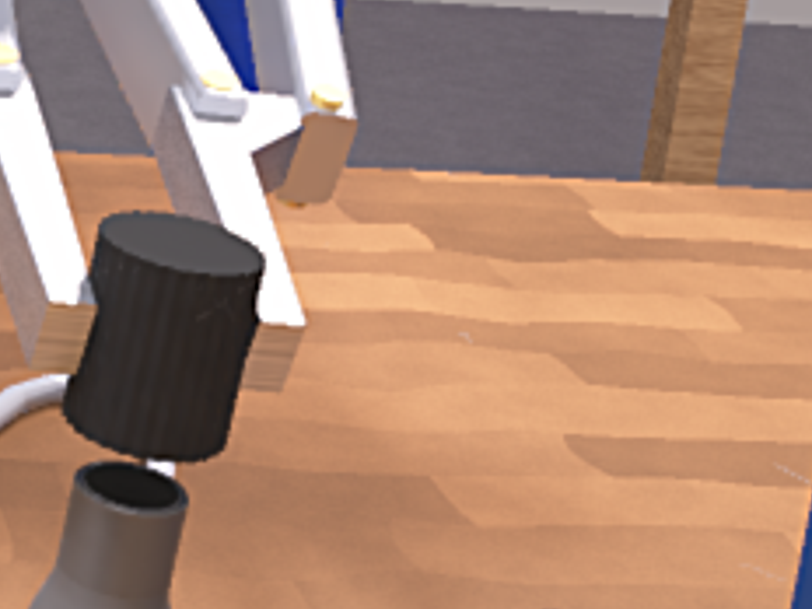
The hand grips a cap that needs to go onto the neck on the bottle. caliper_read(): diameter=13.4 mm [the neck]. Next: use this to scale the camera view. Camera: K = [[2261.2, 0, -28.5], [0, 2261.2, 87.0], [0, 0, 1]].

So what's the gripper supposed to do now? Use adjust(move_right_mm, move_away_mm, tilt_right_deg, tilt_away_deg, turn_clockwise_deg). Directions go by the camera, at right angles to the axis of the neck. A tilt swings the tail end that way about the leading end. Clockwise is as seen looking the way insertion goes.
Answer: adjust(0.1, 0.1, 0, 0, 0)
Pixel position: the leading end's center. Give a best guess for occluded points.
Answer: (143, 425)
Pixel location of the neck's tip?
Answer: (131, 486)
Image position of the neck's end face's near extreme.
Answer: (126, 510)
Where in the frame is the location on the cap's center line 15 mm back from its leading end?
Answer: (170, 302)
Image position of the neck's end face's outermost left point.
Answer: (74, 472)
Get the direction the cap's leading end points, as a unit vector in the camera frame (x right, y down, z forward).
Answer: [-0.18, 0.95, 0.27]
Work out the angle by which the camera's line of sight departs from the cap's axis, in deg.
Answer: 67°
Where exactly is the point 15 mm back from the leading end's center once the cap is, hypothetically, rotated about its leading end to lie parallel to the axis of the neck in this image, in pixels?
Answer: (170, 302)
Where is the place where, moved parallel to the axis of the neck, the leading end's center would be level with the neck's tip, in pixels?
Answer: (130, 486)
